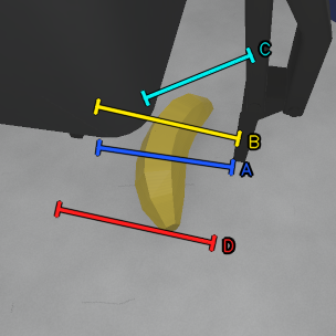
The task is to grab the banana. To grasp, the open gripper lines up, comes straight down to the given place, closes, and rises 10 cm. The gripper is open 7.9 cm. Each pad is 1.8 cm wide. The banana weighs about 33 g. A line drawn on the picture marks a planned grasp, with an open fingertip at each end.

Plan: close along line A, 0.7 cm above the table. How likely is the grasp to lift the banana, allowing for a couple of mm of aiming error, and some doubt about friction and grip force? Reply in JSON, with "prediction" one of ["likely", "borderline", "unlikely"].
{"prediction": "likely"}
